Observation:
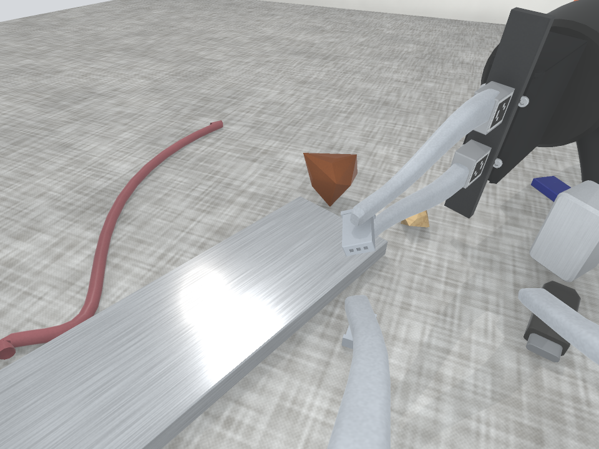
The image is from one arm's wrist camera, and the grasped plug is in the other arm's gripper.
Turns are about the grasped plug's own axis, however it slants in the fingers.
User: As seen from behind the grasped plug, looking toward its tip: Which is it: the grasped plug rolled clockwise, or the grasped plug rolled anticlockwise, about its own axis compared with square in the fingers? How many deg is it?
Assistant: clockwise, 21.8°
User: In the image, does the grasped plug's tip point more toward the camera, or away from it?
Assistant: toward
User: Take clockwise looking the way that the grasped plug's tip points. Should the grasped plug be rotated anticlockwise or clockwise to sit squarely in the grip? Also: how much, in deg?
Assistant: anticlockwise, 21.8°
